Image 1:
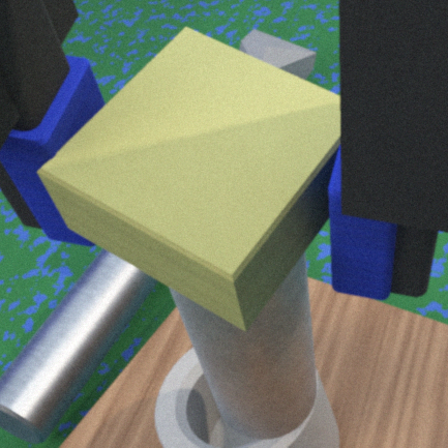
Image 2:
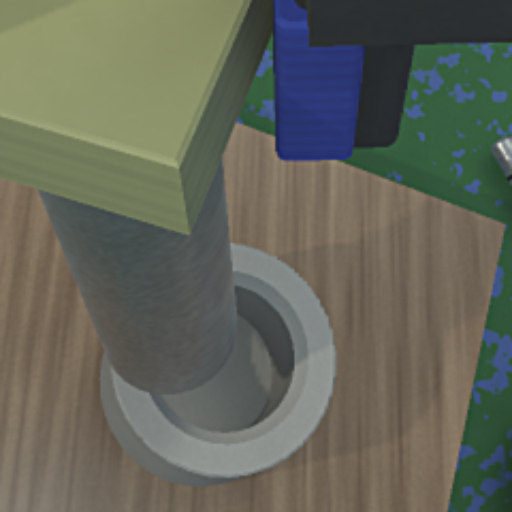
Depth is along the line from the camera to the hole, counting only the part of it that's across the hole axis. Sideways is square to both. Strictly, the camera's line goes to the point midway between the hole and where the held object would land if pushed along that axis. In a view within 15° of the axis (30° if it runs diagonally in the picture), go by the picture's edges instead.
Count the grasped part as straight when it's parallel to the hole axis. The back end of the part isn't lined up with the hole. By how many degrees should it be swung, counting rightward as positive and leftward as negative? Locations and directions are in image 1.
-4°
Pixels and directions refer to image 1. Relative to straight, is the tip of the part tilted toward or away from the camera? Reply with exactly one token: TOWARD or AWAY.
AWAY
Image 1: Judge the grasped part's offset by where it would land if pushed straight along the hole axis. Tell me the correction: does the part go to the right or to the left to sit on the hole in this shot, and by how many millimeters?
To the left, 7 millimeters
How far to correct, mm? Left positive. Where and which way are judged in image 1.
7 mm
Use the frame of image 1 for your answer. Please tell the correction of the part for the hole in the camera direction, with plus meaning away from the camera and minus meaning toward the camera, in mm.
+9 mm
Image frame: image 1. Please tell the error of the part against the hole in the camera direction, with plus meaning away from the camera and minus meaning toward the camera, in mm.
-9 mm
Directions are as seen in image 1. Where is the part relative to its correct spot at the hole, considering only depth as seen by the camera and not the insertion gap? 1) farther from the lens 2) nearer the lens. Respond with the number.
2
